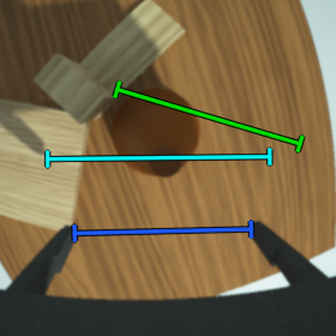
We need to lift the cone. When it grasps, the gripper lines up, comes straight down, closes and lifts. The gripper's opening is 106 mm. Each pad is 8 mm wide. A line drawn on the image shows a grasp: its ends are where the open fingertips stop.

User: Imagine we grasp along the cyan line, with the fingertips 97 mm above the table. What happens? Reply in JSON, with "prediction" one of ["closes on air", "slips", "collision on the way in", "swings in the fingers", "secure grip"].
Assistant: {"prediction": "secure grip"}
